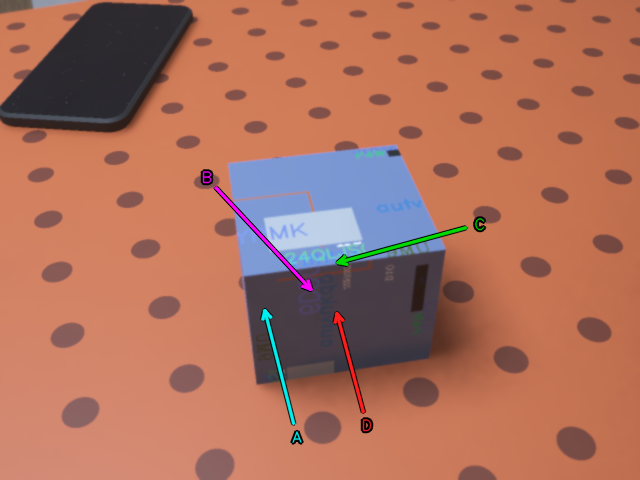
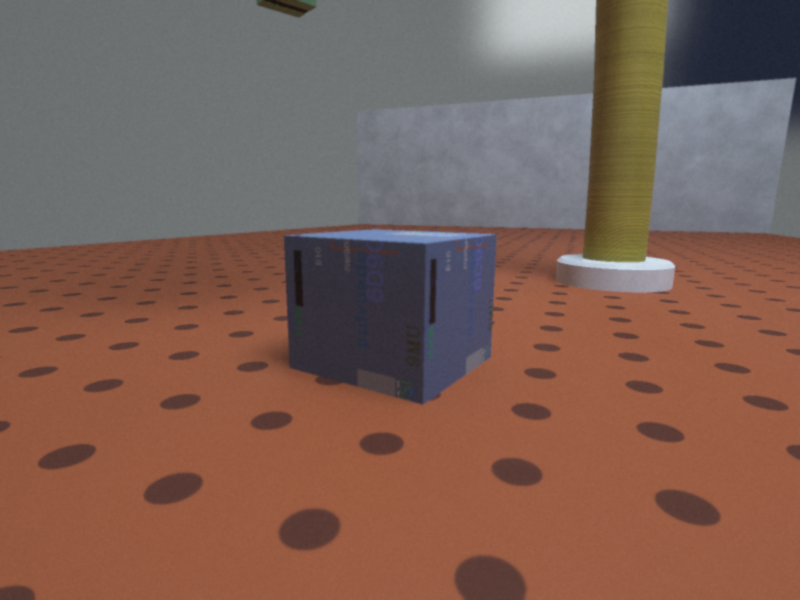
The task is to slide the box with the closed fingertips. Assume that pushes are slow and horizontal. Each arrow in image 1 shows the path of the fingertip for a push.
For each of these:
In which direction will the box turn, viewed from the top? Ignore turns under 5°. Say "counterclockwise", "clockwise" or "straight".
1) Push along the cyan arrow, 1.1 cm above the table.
clockwise
